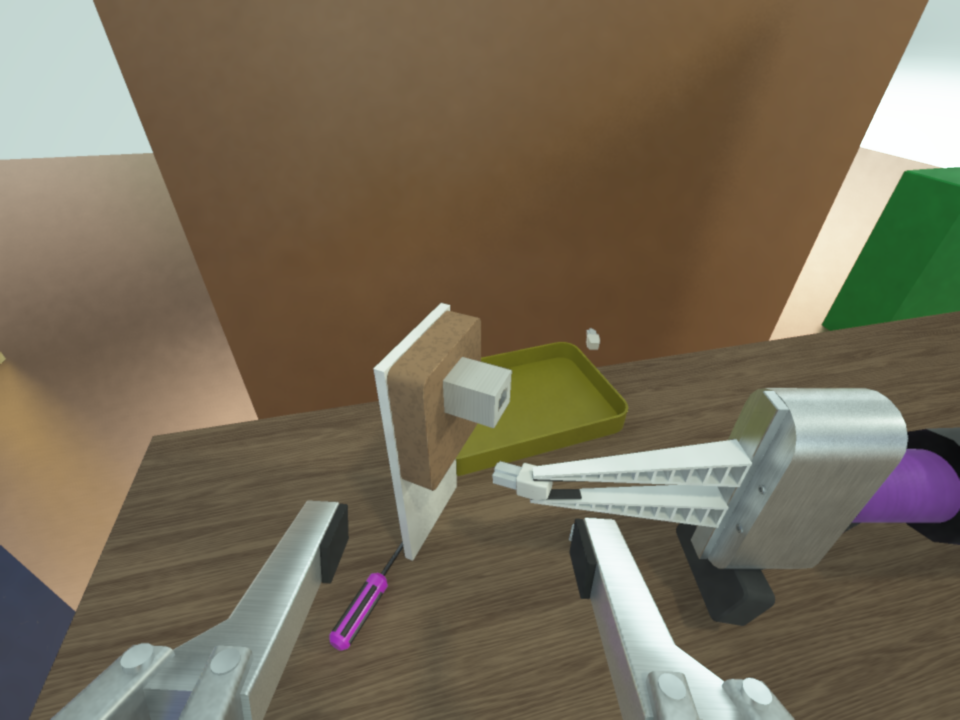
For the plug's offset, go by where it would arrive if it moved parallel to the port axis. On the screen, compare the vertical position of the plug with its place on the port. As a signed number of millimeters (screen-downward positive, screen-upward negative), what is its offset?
+42 mm
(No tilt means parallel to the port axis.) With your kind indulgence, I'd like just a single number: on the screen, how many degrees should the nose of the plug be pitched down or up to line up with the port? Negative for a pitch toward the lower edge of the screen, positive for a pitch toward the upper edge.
+4°
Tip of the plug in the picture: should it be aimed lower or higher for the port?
higher
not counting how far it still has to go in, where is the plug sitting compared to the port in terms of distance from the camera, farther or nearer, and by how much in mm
farther, 12 mm
